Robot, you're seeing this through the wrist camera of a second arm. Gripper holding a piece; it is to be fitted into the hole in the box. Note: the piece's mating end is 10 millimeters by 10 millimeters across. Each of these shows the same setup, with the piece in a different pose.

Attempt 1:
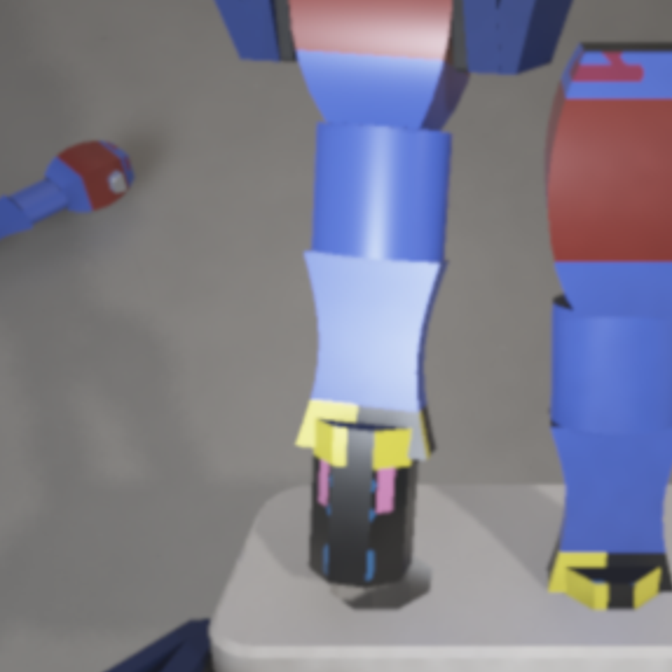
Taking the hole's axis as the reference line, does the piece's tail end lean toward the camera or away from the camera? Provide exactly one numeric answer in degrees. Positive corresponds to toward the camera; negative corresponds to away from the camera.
-12

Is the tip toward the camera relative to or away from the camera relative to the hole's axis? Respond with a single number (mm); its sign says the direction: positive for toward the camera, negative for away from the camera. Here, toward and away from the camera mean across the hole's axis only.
1.8

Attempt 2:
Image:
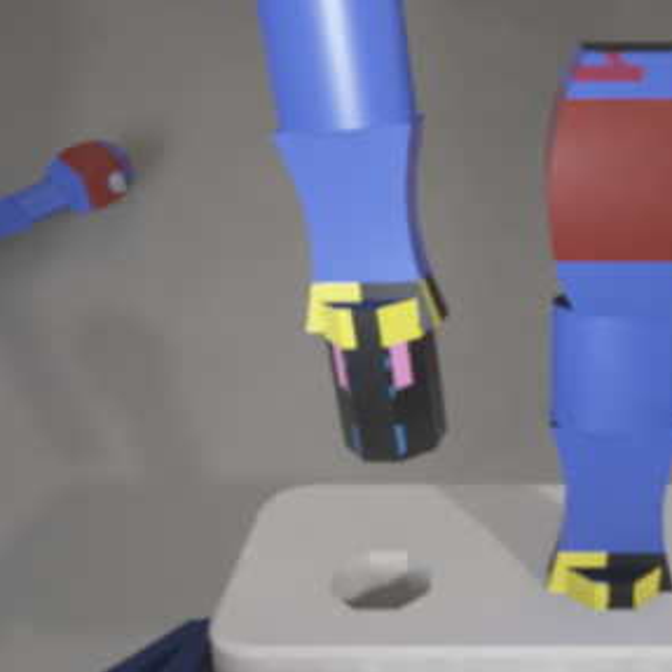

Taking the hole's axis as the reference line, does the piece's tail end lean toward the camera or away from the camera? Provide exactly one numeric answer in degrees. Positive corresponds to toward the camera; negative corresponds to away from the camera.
-3

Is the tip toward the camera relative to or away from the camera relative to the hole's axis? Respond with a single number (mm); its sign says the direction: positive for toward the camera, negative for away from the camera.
-2.9

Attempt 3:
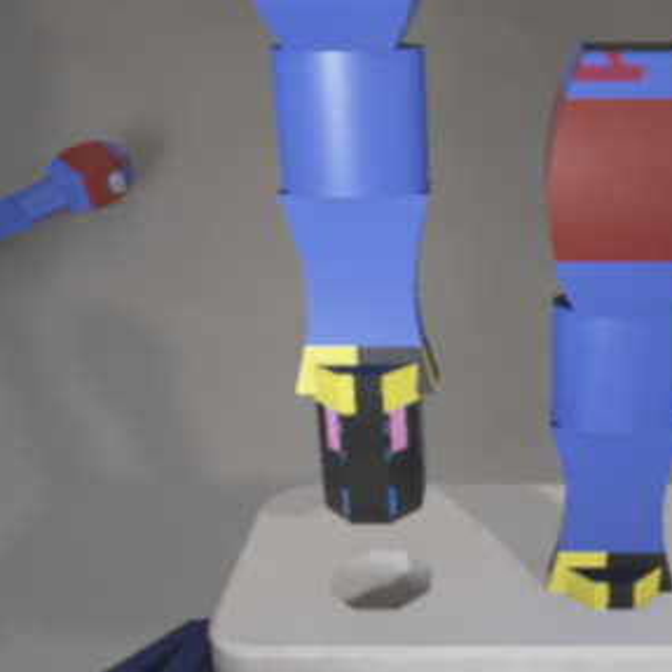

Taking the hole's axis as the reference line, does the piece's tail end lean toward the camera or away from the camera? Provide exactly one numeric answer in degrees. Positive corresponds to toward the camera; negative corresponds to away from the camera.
0

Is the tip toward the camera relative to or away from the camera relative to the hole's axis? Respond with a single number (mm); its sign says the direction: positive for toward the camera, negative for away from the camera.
0.0

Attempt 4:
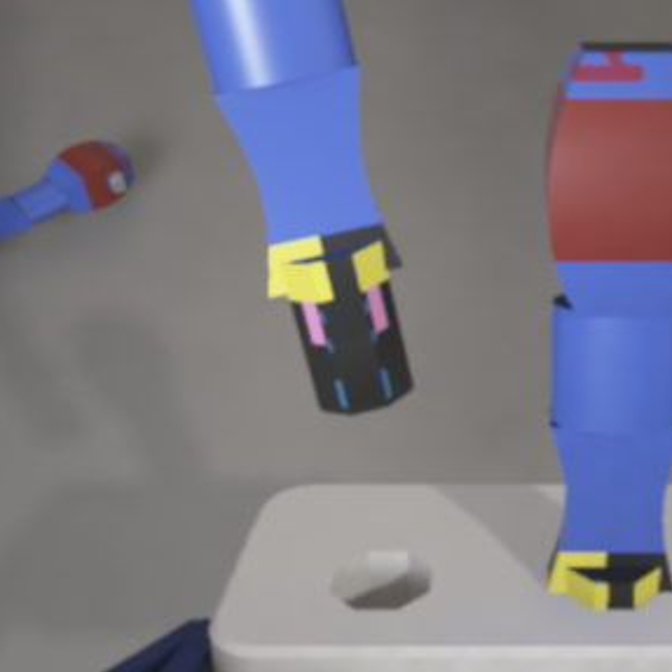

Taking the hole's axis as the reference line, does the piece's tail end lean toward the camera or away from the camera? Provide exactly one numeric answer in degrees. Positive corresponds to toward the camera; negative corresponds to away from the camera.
-2

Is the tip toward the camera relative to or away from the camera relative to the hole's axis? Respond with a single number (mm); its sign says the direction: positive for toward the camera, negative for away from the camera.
-6.1

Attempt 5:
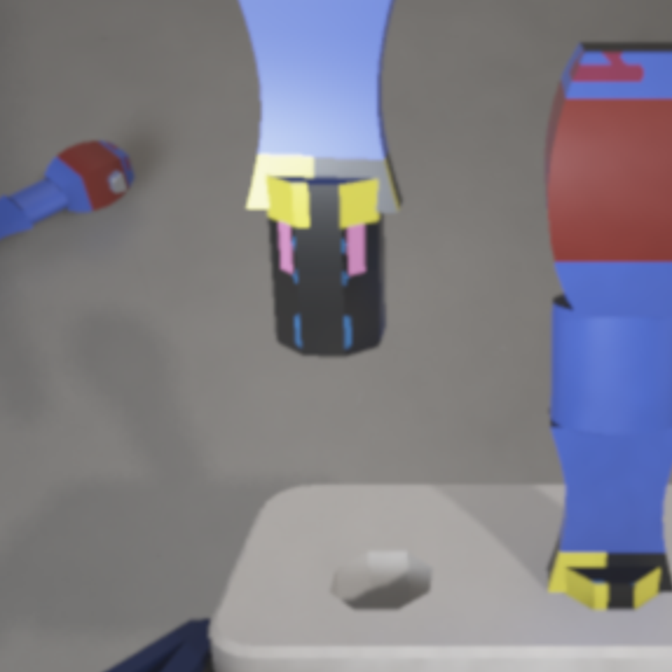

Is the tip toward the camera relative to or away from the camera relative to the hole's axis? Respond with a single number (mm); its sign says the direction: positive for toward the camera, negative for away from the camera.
-1.1

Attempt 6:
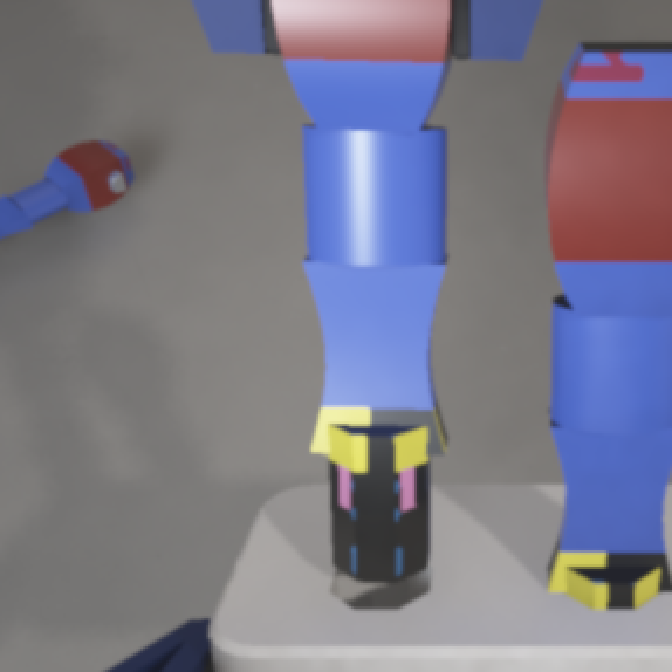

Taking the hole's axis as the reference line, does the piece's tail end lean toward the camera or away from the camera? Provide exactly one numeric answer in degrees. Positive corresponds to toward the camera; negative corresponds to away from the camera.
-5

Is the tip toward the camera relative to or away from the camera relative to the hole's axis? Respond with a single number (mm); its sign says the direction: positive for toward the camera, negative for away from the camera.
0.2

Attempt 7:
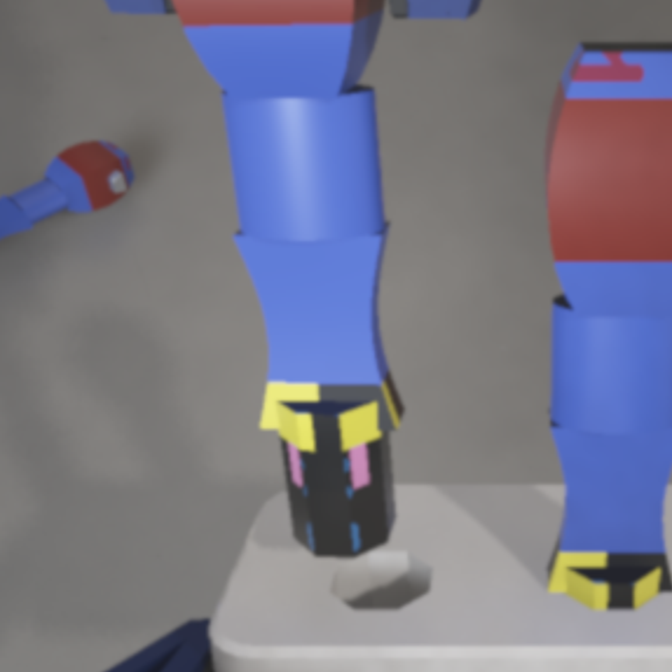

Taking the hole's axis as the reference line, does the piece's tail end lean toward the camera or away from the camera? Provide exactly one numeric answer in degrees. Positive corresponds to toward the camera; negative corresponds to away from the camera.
1

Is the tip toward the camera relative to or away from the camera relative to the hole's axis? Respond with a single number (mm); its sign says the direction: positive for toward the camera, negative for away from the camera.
0.1

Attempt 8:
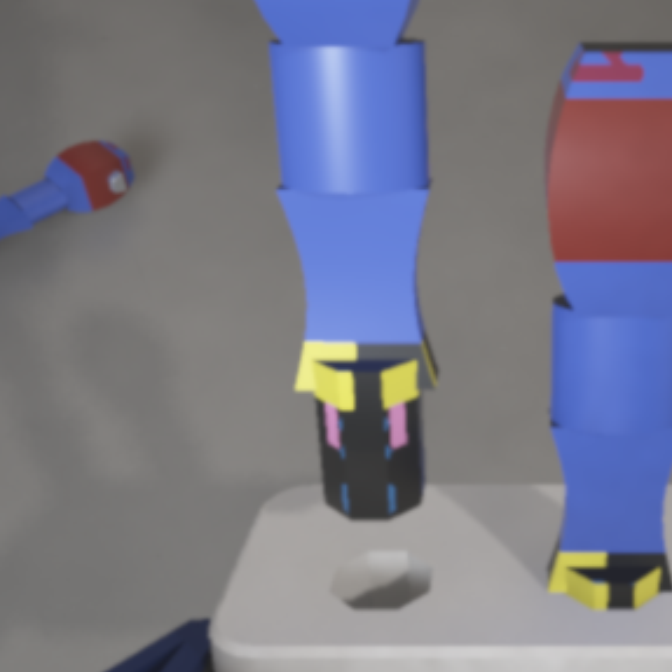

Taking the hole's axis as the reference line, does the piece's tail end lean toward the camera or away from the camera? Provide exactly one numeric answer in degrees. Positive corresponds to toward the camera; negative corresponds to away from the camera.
0

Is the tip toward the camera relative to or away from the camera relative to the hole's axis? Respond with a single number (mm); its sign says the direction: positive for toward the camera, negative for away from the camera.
0.0
